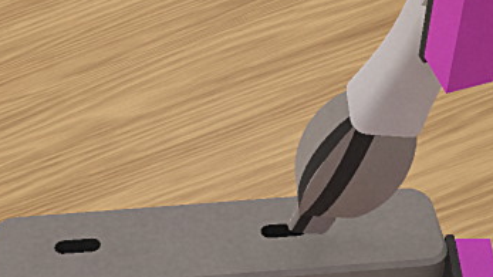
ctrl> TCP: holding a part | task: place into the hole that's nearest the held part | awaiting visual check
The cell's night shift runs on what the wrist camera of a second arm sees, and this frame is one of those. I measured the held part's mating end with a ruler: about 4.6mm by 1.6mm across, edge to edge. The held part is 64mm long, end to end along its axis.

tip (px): [307, 227]
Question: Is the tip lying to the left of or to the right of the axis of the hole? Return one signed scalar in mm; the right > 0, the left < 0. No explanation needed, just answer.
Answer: 2.6
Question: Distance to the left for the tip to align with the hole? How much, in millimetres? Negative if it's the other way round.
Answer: 2.6
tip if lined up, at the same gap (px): [284, 217]
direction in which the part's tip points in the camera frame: [-0.22, 0.46, 0.86]
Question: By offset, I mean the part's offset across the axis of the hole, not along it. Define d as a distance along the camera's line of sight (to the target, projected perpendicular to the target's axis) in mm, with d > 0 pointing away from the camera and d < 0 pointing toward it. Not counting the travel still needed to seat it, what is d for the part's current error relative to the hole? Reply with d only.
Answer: -1.3
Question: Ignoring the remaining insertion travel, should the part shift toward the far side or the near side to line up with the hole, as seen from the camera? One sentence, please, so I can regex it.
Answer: It should shift toward the far side.
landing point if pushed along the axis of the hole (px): [306, 240]
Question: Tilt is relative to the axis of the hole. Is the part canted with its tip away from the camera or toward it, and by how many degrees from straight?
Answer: Tip away from the camera, 16.0°
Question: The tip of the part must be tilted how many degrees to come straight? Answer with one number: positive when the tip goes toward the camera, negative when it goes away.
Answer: +16.0°
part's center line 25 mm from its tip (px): [389, 99]
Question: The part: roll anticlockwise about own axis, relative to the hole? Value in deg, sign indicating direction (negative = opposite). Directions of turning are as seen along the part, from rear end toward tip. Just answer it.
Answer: 0.0
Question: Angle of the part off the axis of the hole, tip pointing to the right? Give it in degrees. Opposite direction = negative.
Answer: -15.1
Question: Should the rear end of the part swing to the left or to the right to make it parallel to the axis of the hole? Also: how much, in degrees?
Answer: left, 15.1°
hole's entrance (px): [283, 230]
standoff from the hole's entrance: 2.0 mm
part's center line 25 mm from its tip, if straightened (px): [320, 37]
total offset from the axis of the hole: 2.9 mm
